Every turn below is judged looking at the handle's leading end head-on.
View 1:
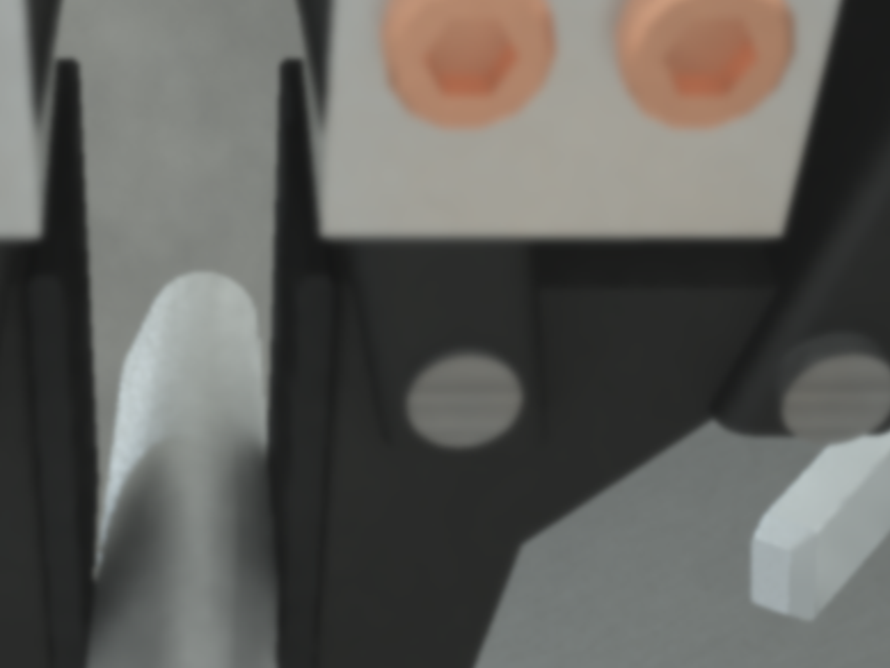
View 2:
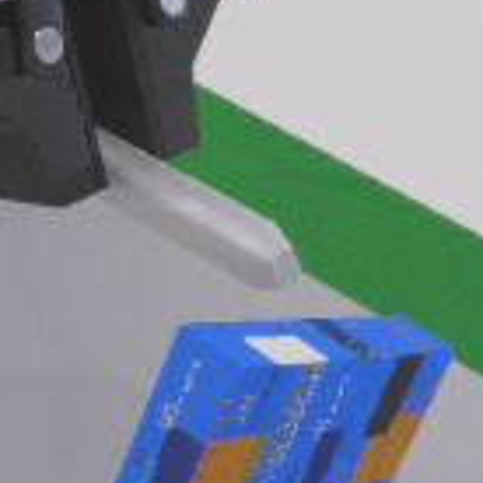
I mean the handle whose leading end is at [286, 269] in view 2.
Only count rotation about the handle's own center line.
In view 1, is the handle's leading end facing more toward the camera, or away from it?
Away
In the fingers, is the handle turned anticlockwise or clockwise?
Anticlockwise
